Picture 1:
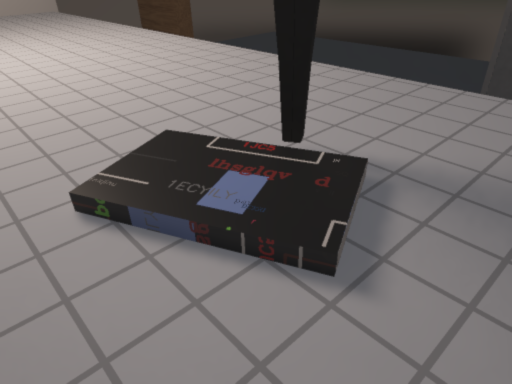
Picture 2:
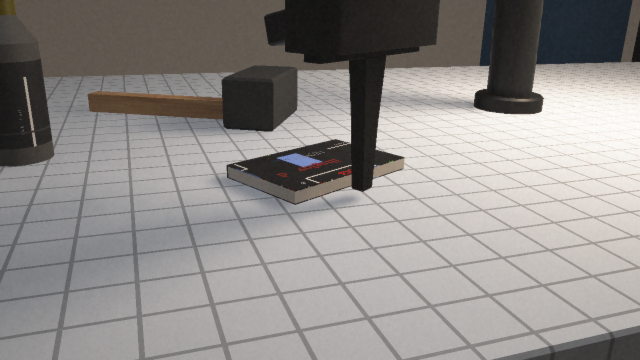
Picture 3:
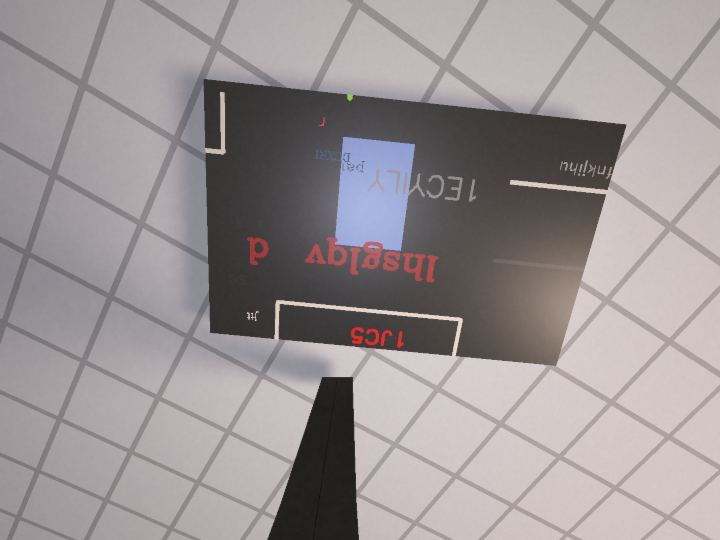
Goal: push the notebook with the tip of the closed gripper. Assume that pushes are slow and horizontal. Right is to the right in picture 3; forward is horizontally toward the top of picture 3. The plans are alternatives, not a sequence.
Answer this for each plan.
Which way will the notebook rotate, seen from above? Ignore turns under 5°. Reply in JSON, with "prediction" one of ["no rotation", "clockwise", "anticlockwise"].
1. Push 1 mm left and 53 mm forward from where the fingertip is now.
{"prediction": "clockwise"}
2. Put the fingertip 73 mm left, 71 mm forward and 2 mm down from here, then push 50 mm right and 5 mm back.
{"prediction": "no rotation"}
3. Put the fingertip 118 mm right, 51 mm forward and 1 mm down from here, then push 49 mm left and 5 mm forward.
{"prediction": "no rotation"}
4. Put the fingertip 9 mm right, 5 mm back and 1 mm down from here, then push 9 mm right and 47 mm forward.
{"prediction": "no rotation"}
